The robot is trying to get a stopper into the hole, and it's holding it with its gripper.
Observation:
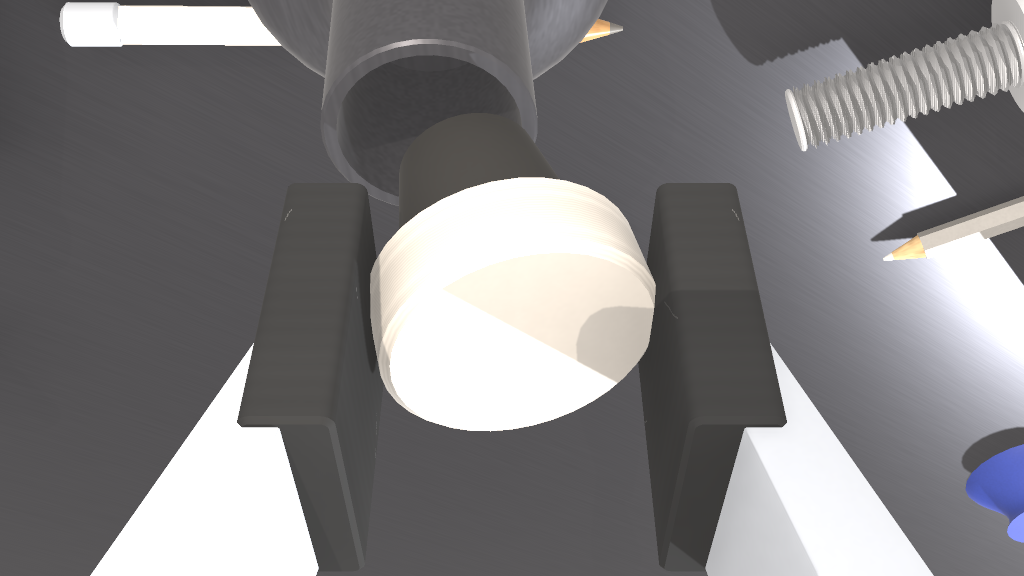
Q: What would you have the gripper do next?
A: Swing the stopper's rear end 10° to the left, pivoting on its leading end. Shift the stopper 4.6 mm to the left and 3.7 mm toward the viewer. Then guide it straight in.
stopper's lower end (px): [468, 169]
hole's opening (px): [430, 132]
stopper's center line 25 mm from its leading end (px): [514, 317]
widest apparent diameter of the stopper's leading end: 140 px
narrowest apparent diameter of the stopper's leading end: 104 px
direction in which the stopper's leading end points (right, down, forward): [-0.23, -0.72, 0.65]
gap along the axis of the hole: 2.6 mm
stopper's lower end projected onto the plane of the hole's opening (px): [467, 155]
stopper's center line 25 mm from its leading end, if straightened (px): [475, 321]
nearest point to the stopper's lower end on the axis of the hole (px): [430, 146]
